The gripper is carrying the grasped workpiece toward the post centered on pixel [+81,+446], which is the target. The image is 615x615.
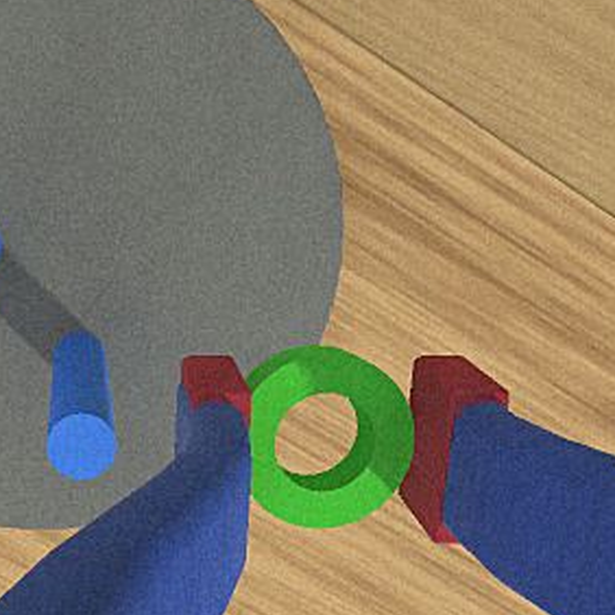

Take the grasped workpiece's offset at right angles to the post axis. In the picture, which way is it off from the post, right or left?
right

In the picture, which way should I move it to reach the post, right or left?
left

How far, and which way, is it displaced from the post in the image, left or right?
31.2 mm right

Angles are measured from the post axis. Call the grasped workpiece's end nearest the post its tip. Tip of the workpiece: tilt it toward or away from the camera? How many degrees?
Toward, 4.9°

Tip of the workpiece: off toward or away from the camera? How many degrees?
Away, 4.9°

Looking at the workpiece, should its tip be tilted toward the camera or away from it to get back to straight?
toward
